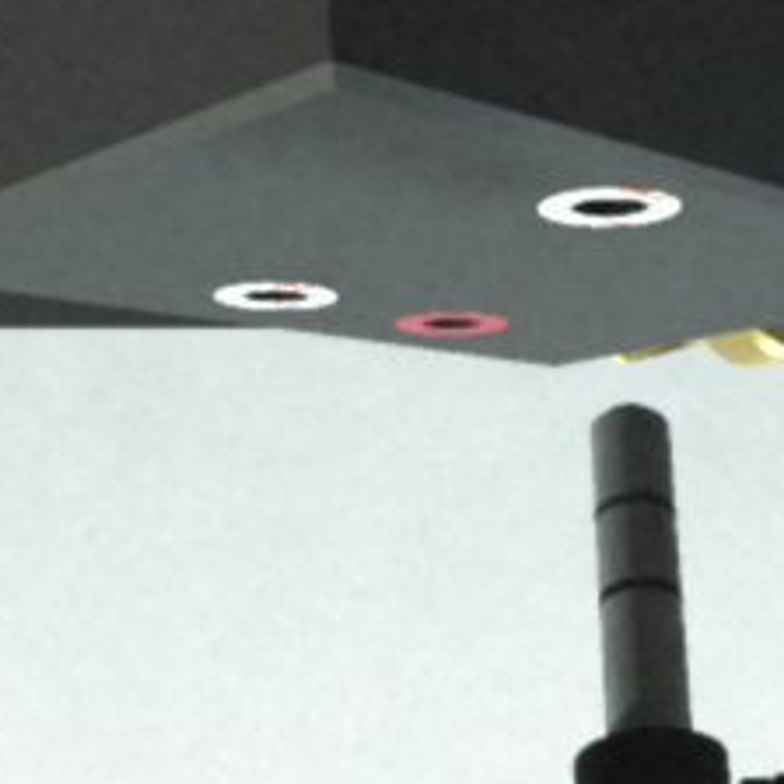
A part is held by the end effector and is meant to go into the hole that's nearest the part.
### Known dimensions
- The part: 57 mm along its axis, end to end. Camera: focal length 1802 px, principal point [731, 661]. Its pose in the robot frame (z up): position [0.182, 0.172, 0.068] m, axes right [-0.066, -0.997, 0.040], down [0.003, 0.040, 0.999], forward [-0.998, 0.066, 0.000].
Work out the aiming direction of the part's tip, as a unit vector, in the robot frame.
[-0.48, 0.07, -0.88]
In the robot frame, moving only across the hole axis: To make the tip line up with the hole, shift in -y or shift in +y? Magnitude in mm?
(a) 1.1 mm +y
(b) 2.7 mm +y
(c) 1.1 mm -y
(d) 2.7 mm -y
a
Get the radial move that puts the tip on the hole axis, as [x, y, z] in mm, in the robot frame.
[-2.0, 1.1, 0.0]
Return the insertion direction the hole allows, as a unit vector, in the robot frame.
[0.00, 0.00, -1.00]
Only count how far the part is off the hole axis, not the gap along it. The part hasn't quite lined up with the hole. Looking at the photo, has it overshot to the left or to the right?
It has overshot to the right.
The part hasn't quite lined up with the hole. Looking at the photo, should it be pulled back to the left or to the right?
It should be pulled back to the left.
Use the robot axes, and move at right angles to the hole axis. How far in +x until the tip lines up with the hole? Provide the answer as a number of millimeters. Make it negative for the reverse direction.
-2.0
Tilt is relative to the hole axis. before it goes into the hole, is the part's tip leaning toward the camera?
no
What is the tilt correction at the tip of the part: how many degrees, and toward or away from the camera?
29° toward the camera
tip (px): [629, 420]
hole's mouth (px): [609, 207]
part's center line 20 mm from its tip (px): [643, 639]
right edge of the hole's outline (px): [650, 206]
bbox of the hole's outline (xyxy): [569, 196, 650, 217]
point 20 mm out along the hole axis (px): [619, 456]
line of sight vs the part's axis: 54°
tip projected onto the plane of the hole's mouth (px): [620, 200]
